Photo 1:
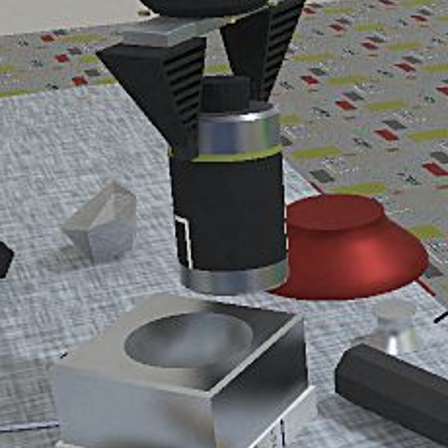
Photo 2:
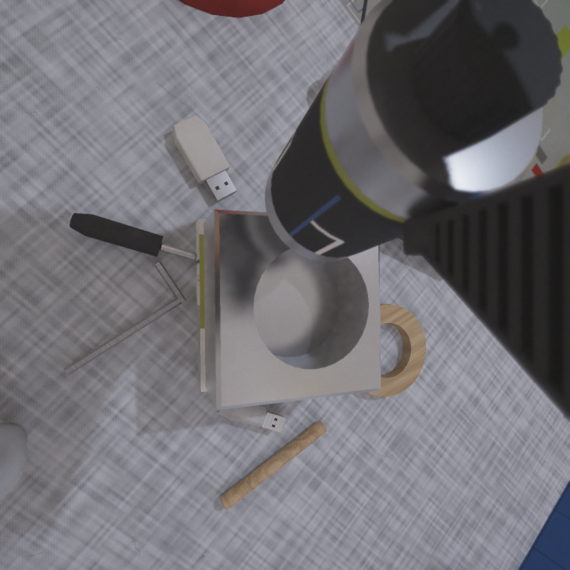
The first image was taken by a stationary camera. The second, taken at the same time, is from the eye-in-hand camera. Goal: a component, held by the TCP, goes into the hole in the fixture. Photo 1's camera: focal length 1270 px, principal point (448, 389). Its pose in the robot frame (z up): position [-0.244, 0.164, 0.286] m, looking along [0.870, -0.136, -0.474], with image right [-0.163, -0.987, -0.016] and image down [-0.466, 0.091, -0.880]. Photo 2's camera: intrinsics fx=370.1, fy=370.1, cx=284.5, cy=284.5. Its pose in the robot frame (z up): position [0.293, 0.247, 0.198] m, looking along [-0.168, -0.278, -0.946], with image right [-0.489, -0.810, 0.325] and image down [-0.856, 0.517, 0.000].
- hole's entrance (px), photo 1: (188, 339)
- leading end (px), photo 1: (235, 281)
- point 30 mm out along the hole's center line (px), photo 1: (180, 273)
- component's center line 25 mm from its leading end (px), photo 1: (231, 226)
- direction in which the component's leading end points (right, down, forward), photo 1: [0.01, 0.93, 0.37]
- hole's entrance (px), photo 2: (314, 306)
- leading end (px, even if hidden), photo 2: (321, 203)
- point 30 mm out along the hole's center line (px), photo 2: (348, 311)
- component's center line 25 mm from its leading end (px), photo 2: (349, 180)
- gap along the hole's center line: 9 mm
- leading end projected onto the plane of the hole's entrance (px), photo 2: (312, 208)
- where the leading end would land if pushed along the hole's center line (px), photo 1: (237, 300)
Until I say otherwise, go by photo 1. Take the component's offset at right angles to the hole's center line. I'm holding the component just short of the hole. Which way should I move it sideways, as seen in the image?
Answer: Left.
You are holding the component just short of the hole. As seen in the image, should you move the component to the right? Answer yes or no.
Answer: No
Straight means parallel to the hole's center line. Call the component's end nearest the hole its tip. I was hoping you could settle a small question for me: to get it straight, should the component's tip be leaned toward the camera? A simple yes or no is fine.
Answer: No
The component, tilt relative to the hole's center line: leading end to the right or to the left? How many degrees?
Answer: 1° left
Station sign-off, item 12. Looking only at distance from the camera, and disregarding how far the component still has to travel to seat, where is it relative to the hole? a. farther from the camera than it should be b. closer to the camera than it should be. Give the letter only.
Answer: a
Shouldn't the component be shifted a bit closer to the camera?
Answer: Yes
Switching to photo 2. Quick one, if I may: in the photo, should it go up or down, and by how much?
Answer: Down, 42 mm
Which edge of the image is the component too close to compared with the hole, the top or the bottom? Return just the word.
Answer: top
